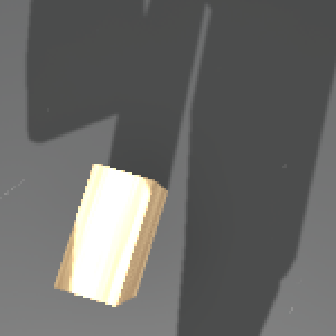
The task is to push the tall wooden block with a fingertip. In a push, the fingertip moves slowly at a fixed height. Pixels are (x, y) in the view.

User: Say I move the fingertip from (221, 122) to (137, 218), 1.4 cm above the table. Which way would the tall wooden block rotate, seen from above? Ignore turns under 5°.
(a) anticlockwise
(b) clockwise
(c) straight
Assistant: c
